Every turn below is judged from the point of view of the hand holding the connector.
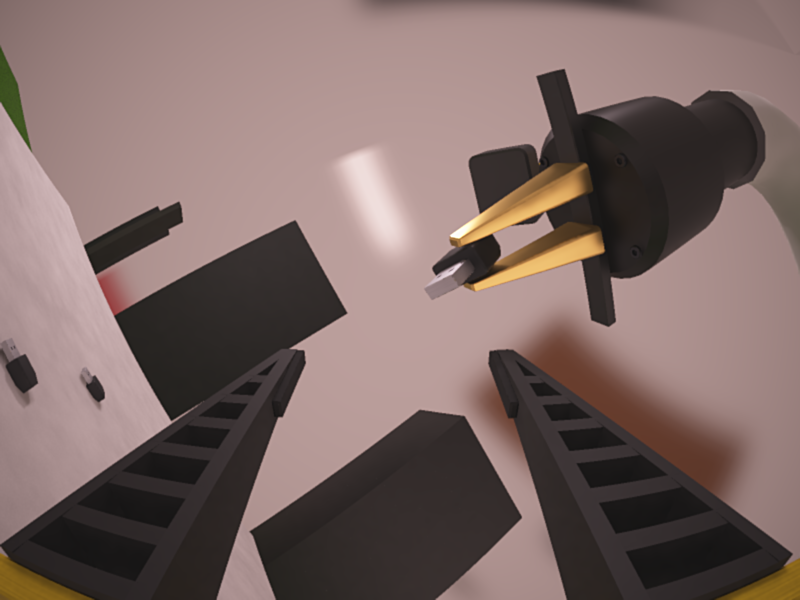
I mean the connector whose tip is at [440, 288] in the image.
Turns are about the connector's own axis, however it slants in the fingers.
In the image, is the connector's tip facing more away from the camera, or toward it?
toward
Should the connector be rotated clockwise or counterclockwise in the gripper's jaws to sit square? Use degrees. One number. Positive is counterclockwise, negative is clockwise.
20
